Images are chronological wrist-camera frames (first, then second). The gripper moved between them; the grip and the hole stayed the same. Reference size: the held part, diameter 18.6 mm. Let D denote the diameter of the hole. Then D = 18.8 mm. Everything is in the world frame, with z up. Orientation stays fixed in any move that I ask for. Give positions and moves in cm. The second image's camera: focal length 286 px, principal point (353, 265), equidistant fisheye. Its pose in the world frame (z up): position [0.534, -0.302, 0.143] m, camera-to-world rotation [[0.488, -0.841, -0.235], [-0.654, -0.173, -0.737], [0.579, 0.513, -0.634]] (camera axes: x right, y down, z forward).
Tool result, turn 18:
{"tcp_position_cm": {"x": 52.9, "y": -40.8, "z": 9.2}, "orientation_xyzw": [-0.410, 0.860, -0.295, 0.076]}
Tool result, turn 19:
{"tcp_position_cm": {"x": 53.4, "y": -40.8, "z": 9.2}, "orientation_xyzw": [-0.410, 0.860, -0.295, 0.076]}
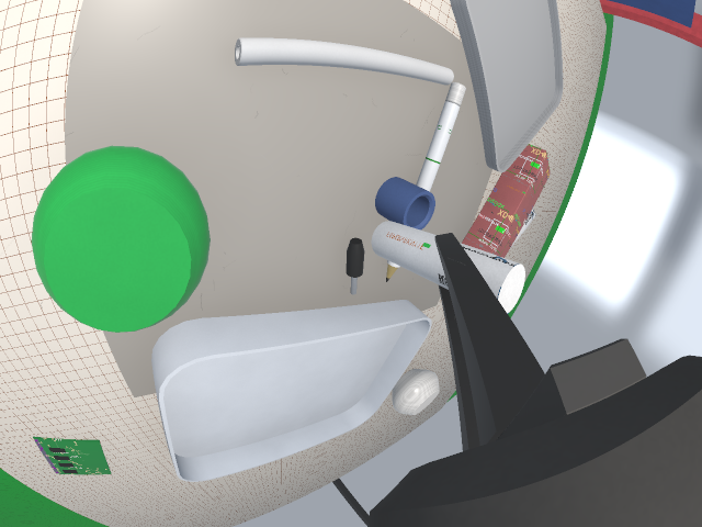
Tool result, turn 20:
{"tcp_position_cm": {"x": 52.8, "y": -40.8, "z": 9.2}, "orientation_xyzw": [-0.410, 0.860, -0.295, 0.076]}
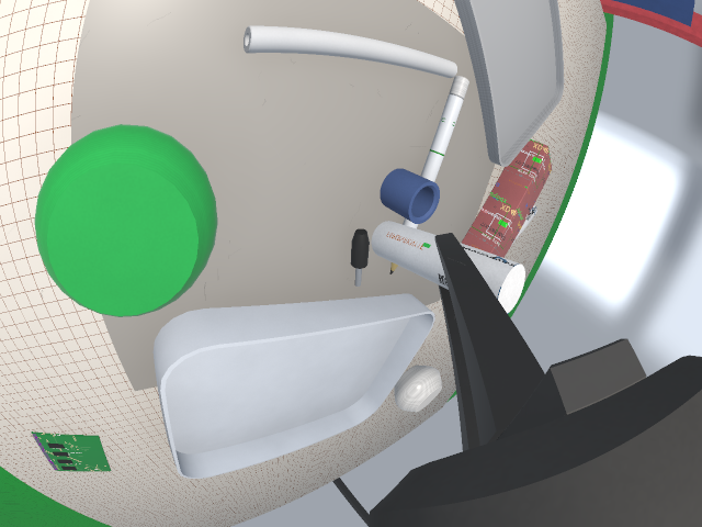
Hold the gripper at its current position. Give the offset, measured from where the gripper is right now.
{"x": 0.0, "y": 0.0, "z": 0.0}
